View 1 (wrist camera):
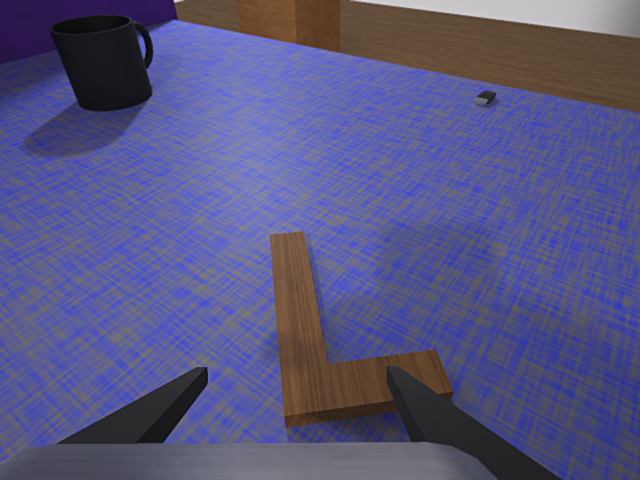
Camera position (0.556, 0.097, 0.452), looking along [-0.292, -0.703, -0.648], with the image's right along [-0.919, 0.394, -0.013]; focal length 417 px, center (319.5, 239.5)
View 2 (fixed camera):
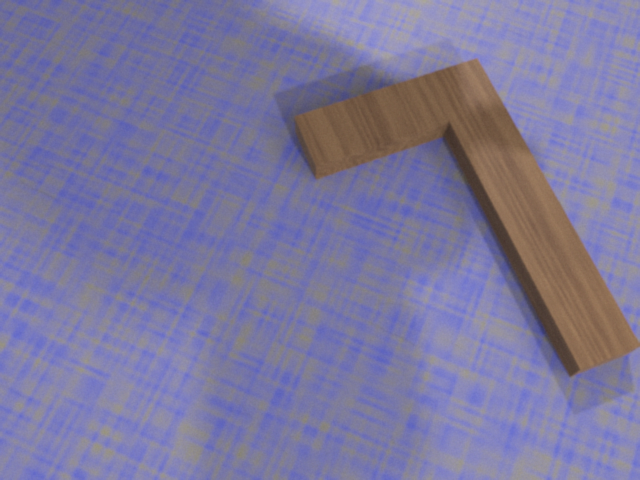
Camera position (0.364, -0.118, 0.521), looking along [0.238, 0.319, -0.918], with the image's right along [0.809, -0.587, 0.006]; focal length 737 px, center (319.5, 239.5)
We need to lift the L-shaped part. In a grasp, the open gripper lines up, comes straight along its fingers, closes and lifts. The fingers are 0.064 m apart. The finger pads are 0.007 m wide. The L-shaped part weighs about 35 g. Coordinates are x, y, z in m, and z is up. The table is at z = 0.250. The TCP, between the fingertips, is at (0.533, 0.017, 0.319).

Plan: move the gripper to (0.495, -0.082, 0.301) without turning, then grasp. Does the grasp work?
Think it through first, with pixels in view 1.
Open fingertips: (243, 229) and (354, 228)
Their height above the table: 0.051 m
Way in: clear.
Between the pads: nothing. They close 0.047 m to the side of it.
Answer: No

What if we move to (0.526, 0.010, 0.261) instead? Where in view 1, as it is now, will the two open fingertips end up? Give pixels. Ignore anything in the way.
(241, 426) and (378, 425)
